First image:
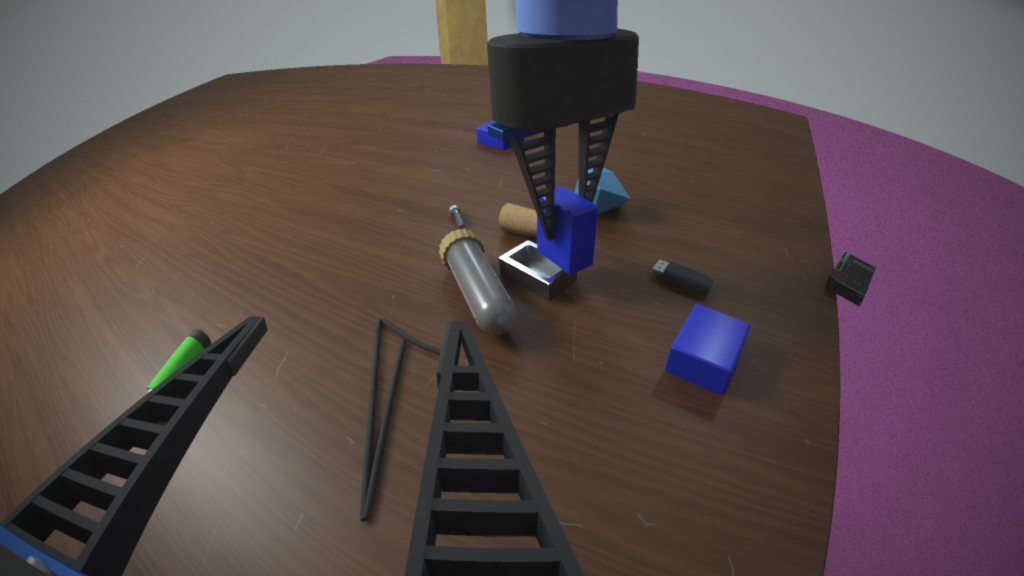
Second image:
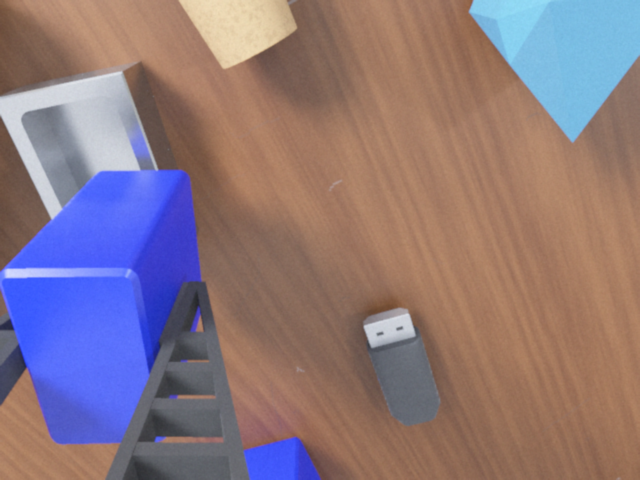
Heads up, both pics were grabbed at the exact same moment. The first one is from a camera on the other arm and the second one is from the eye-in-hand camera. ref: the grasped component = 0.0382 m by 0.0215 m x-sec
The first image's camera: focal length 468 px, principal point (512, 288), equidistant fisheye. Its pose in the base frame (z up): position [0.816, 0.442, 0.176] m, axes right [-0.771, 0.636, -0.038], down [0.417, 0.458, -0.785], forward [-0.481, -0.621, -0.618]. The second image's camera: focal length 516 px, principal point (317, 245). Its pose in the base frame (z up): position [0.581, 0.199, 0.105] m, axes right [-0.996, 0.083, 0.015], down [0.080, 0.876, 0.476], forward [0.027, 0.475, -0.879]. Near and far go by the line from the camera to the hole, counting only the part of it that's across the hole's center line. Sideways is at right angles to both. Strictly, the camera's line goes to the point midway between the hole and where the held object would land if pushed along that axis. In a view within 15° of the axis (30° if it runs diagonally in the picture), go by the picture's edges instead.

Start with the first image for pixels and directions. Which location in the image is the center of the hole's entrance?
(537, 260)

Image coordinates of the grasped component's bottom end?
(564, 257)

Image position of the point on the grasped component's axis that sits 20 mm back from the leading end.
(565, 233)

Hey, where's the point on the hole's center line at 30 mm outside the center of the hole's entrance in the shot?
(537, 223)

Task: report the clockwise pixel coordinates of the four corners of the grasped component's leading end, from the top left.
(537, 250), (558, 242), (592, 265), (570, 275)

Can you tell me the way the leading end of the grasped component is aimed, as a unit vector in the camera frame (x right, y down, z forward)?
[0.02, 0.79, 0.61]

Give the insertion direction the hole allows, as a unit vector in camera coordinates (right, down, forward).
[0.04, 0.78, 0.62]

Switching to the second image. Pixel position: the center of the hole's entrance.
(97, 183)

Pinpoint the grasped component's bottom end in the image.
(153, 242)

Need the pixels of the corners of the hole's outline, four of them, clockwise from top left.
(16, 113), (111, 93), (168, 245), (86, 260)

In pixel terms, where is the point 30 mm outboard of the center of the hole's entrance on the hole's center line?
(41, 242)

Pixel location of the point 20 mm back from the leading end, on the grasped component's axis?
(131, 286)

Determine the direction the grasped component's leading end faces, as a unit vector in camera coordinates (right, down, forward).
[-0.04, -0.47, 0.88]

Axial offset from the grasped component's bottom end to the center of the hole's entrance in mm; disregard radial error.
4.5 mm

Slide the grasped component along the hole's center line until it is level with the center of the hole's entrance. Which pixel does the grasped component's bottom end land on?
(158, 234)

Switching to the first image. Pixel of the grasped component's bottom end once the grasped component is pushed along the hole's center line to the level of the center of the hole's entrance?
(564, 263)

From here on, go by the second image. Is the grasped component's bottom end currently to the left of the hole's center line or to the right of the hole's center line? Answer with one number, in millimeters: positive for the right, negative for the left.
18.5

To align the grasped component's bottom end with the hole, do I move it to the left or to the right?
Left

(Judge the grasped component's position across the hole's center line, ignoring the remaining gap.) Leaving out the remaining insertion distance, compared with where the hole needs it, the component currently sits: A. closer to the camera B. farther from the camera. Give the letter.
B

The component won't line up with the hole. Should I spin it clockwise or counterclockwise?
Spin it 12° counterclockwise.

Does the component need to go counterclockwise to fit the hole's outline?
Yes

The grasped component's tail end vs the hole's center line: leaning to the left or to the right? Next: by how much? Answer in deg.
1° right

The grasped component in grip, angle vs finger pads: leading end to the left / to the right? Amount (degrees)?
2° left
